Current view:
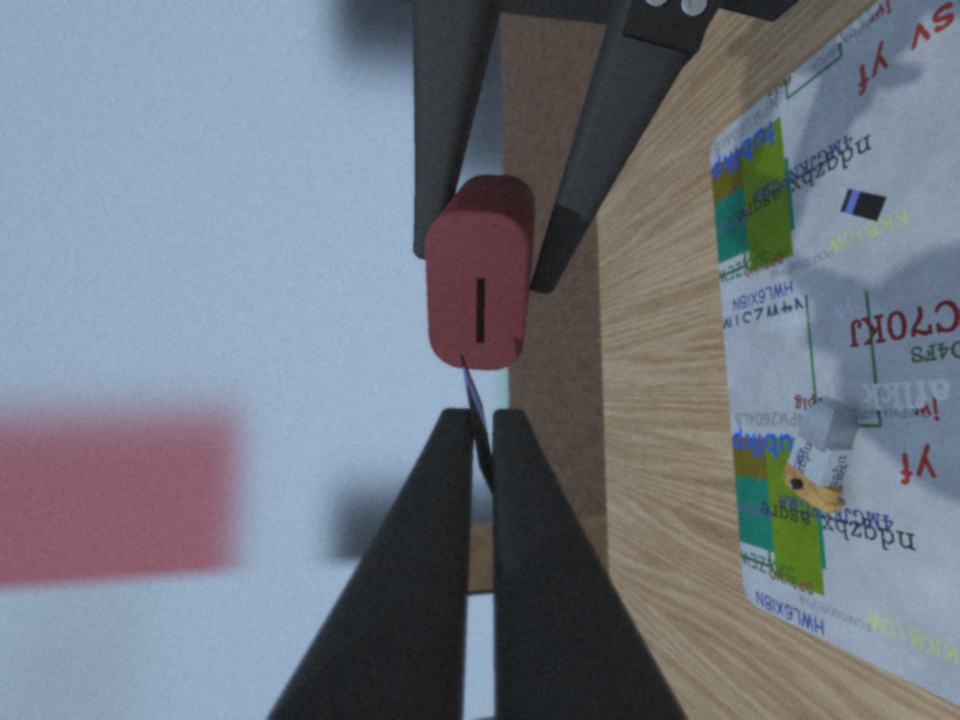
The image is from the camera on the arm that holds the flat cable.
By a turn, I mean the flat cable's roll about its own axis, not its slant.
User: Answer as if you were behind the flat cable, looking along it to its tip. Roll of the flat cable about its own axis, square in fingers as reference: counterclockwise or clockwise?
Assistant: Counterclockwise

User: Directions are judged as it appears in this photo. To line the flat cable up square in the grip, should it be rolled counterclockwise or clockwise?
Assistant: Clockwise

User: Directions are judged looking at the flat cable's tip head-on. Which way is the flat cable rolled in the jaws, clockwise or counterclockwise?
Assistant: Clockwise

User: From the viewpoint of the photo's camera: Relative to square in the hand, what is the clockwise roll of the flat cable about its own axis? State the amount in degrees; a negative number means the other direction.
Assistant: -17
